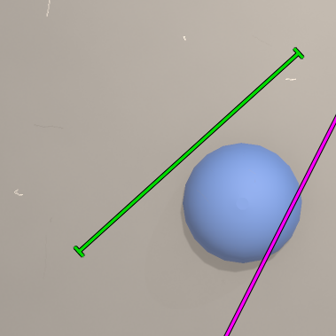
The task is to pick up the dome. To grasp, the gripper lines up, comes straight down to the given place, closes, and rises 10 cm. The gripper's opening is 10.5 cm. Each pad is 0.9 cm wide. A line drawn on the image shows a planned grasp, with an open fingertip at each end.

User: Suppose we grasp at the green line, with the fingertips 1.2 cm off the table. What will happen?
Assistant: The fingers miss it, and close on air.
